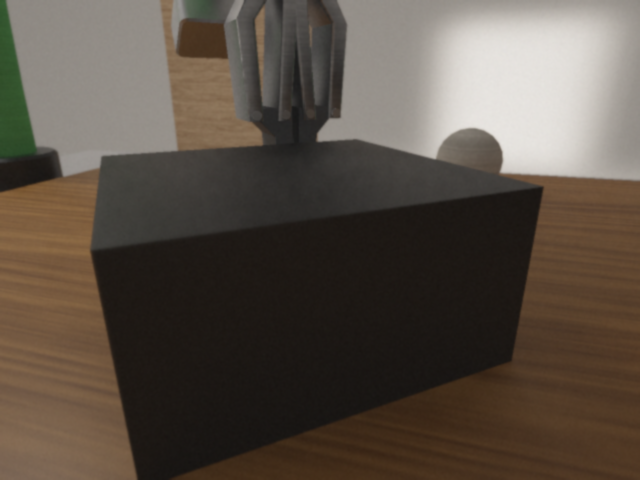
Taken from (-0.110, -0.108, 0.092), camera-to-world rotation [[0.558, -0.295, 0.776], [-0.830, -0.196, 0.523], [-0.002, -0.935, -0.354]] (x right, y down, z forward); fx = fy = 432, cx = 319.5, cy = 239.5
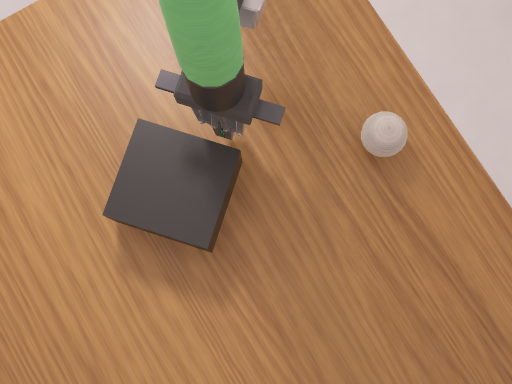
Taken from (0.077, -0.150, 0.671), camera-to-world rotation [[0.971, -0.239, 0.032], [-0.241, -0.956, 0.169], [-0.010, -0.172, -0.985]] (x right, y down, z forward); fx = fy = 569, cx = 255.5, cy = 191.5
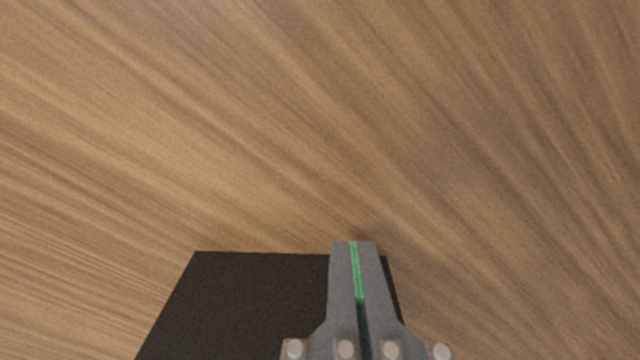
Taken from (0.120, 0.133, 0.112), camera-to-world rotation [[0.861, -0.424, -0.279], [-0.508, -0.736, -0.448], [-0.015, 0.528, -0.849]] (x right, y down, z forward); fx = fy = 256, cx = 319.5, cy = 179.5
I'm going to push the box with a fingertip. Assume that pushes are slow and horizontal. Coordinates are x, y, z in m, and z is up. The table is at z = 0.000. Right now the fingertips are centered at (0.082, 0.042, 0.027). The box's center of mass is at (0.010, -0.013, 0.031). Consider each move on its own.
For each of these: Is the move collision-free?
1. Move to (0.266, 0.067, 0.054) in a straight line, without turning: Yes.
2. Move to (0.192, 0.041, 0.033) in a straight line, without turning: Yes.
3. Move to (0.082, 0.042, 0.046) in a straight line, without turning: Yes.
